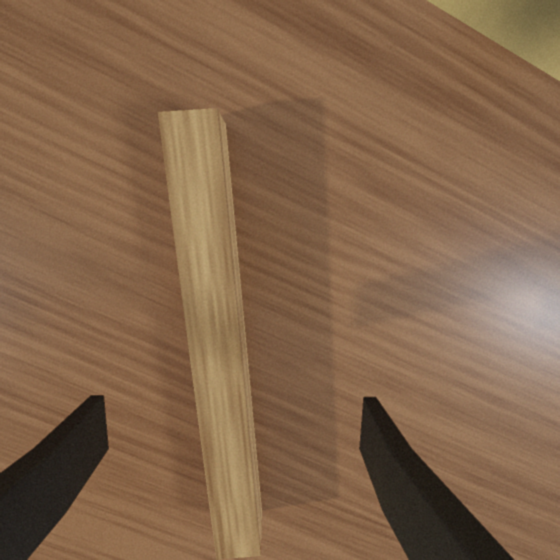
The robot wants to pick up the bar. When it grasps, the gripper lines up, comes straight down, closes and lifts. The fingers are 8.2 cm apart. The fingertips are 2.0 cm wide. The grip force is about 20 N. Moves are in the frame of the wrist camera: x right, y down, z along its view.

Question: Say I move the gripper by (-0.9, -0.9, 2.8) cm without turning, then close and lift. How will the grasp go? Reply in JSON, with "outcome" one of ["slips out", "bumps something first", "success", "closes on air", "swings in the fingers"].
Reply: {"outcome": "closes on air"}

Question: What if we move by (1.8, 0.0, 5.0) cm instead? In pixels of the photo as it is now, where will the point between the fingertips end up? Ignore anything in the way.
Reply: (288, 379)

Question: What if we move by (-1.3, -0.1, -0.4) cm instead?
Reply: (190, 424)
